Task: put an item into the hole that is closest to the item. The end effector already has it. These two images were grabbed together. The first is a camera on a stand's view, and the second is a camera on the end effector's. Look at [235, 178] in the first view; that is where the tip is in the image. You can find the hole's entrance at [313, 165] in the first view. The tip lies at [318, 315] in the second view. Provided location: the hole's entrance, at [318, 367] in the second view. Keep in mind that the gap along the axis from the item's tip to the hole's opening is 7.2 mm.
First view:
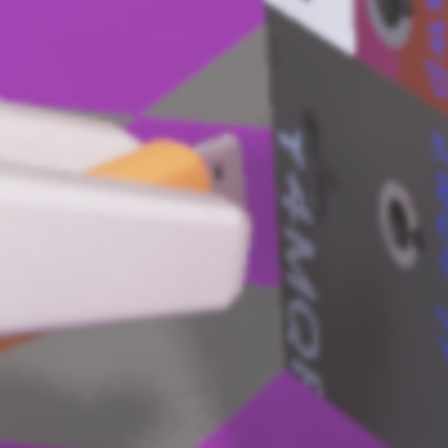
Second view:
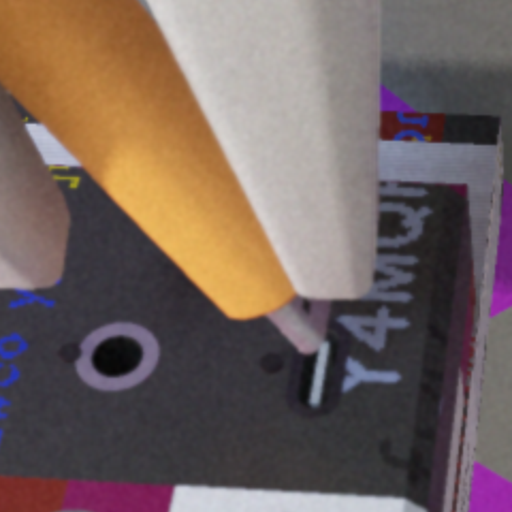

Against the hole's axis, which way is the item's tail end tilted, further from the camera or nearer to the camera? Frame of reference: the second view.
Further
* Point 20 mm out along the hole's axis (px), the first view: [104, 203]
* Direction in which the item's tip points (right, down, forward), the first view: [0.72, -0.21, 0.66]
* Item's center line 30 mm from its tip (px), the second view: [84, 55]
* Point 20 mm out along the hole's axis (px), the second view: [282, 214]
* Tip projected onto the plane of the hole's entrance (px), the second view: [329, 365]
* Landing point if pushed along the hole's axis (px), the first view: [308, 165]
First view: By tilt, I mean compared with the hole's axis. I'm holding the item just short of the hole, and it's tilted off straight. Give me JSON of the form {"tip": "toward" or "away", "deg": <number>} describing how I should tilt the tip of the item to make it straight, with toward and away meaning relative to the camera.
{"tip": "toward", "deg": 23}
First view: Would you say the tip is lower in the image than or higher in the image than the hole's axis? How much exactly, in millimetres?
Higher, 0.1 mm
